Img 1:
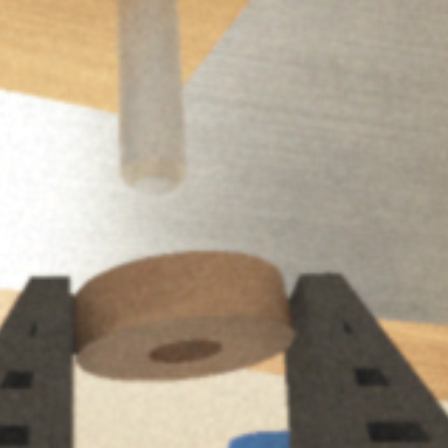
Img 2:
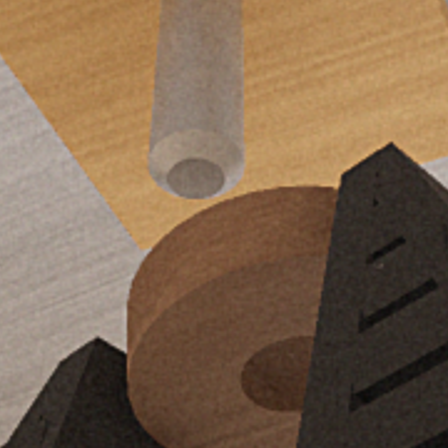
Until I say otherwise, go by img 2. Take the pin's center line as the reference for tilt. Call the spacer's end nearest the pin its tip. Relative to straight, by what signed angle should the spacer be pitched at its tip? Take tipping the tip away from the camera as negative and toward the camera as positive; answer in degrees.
+2°
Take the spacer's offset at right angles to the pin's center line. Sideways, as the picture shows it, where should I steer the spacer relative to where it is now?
Further left
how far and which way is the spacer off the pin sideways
7.1 mm right
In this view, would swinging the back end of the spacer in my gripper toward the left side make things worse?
No
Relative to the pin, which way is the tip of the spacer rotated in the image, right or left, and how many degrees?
Left, 4 degrees
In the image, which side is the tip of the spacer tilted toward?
Left
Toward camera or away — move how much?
3.6 mm toward the camera.
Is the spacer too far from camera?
Yes
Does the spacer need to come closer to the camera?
Yes.
